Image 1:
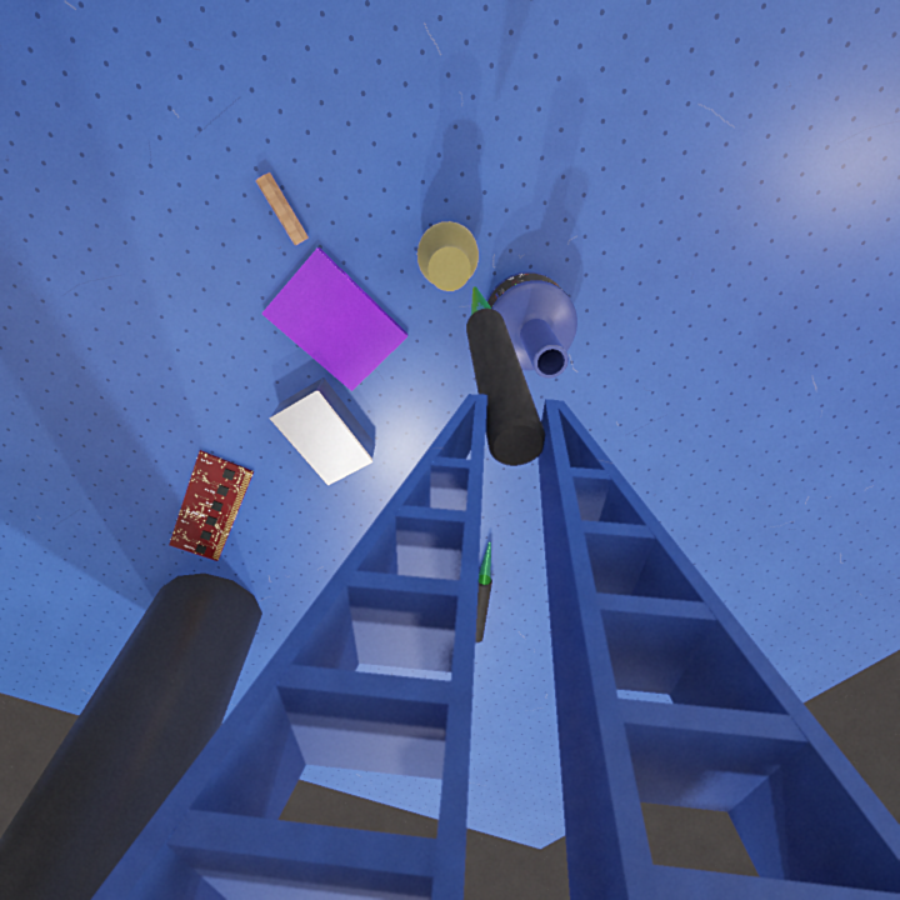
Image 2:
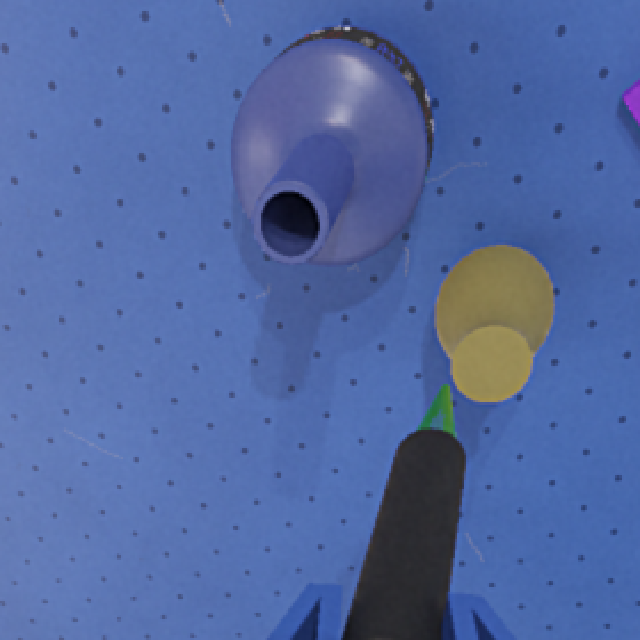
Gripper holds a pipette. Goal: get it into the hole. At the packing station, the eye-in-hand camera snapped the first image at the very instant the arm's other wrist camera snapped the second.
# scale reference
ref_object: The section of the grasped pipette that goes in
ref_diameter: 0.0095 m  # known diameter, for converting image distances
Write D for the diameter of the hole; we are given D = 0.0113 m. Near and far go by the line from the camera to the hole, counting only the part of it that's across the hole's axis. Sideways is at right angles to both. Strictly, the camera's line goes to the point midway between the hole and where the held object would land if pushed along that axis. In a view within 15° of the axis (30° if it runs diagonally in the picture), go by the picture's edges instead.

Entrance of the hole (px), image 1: [550, 362]
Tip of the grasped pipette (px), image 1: [474, 289]
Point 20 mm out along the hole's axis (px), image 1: [561, 381]
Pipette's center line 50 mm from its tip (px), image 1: [490, 345]
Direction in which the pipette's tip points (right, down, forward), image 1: [-0.05, -0.60, 0.80]
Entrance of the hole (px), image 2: [289, 224]
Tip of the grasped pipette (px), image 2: [445, 388]
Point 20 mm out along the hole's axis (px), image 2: [268, 260]
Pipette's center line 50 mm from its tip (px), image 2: [422, 497]
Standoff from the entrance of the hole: 0 mm
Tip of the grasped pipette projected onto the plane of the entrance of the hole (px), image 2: [445, 388]
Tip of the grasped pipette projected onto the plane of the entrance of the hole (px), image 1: [474, 288]
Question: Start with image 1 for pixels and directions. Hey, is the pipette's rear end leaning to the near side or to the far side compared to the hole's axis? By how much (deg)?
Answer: Far side, 5 deg
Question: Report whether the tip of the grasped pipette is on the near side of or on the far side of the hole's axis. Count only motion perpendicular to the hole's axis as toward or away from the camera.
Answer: Near side
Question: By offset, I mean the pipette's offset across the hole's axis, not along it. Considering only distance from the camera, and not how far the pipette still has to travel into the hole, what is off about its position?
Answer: It is too close to the camera
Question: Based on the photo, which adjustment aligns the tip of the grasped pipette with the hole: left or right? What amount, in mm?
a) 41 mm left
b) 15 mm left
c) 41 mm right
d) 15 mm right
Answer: d
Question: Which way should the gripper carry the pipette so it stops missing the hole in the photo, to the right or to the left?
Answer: It should carry it to the right.
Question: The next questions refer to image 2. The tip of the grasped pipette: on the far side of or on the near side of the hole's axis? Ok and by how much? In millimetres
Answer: Far side, 20 mm
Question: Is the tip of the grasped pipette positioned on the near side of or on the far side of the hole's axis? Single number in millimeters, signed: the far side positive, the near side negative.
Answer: 20
